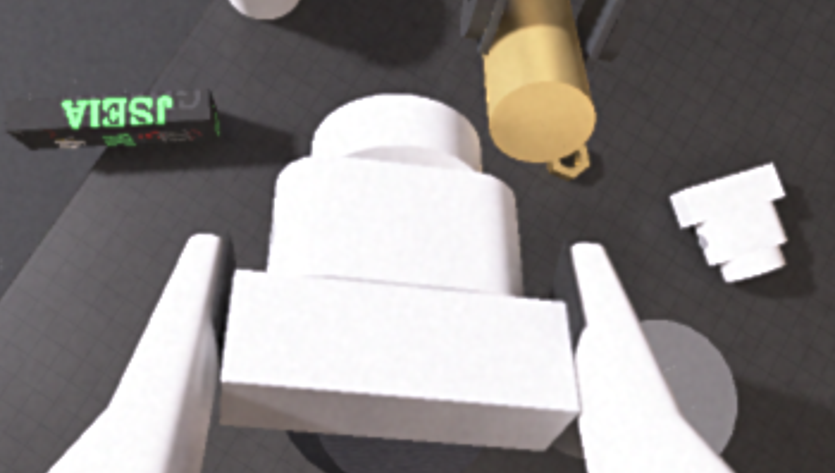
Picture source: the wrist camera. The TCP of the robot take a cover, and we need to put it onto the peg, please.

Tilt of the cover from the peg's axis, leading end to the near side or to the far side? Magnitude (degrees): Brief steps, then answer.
If it were straight, the cover would be seen about 41° from end-on
It's seen about 51° from end-on
Its rear end leans 51 - 41 = 10° to the far side, so its leading end points to the near side
So: near side, 10°

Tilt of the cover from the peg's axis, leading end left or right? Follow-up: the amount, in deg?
0°

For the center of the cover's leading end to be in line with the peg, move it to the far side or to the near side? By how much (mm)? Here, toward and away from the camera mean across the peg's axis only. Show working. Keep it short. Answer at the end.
Leading end at (396, 150), peg at (541, 123)
Gap along the axis ≈ 13.1 mm
Pushed straight on, it lands at (398, 105)
Its miss has a component of 27.9 px to the near side
Scale that way ≈ 4.06 px/mm
Offset = 27.9 / 4.06 = 6.9 mm
So: far side, 6.9 mm

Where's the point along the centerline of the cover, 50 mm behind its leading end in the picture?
(395, 414)

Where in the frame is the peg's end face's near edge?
(542, 81)

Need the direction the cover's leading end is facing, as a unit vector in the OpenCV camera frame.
[0.02, -0.81, 0.59]

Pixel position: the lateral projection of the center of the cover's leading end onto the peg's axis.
(548, 168)
